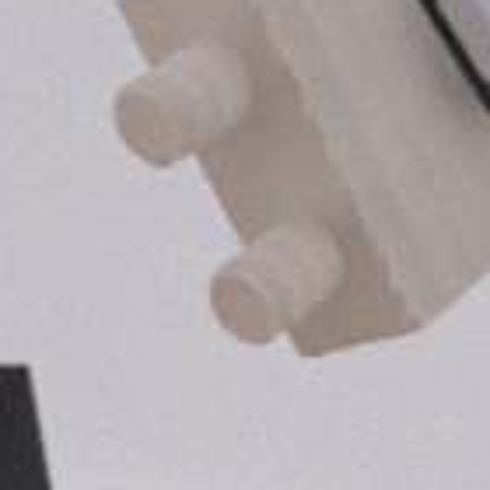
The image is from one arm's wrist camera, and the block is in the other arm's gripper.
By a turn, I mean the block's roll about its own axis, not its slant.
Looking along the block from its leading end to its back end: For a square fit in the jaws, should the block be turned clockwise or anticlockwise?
Anticlockwise
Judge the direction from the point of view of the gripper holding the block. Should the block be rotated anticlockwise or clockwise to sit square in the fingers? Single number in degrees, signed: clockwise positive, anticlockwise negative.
+7
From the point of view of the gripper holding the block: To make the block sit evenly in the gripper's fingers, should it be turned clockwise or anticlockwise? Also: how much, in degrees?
7° clockwise
